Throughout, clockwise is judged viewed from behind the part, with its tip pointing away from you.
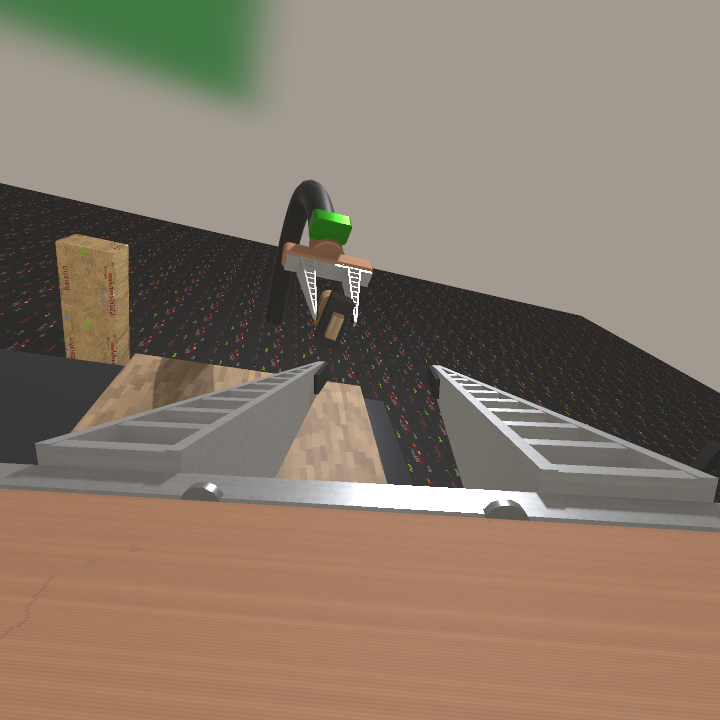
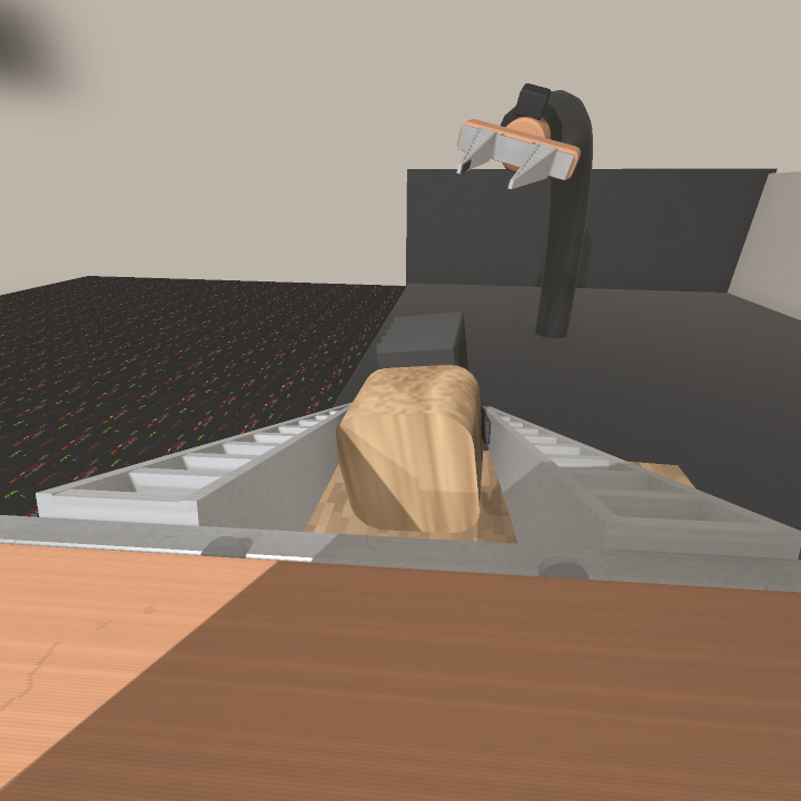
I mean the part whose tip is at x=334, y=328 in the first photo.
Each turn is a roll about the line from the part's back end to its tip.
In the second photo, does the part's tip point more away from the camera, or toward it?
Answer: Away
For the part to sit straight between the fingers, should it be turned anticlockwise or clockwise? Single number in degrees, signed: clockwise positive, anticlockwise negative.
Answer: 8
